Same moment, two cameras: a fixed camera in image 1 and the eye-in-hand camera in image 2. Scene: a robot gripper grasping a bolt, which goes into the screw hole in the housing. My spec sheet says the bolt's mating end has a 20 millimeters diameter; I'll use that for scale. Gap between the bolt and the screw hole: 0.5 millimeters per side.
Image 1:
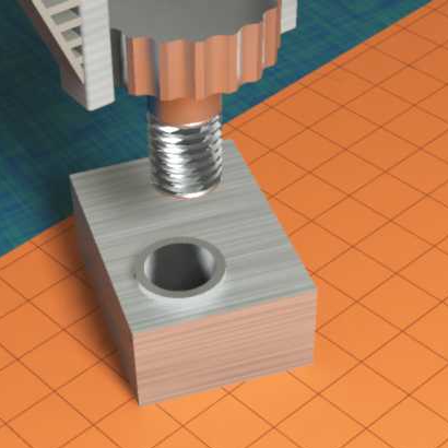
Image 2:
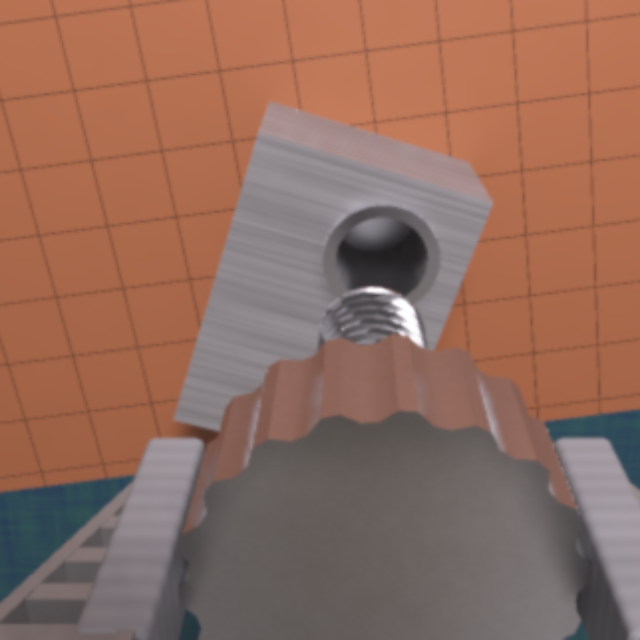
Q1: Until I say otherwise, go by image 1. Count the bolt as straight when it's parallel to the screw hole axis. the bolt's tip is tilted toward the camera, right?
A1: yes

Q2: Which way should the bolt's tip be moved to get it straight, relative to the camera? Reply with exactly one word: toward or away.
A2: away

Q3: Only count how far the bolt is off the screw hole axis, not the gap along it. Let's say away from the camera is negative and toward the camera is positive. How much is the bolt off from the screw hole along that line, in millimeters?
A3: -3.0 mm

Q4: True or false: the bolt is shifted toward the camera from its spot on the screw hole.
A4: False
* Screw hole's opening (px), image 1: (179, 266)
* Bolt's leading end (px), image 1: (185, 179)
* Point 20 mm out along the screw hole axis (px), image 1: (177, 212)
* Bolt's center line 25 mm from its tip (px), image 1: (184, 100)
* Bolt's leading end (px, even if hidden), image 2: (371, 331)
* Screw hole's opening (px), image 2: (381, 260)
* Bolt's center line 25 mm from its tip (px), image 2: (375, 417)
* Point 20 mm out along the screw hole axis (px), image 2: (388, 303)
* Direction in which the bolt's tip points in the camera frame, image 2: [0.00, -0.31, 0.95]
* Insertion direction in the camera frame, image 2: [-0.03, -0.29, 0.96]
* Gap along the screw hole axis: 29.2 mm
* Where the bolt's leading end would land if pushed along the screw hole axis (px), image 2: (364, 265)
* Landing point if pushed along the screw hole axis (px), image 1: (189, 259)

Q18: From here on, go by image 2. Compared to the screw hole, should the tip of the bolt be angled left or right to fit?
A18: Left.

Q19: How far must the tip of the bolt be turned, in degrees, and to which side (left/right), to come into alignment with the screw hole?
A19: 2 degrees, left
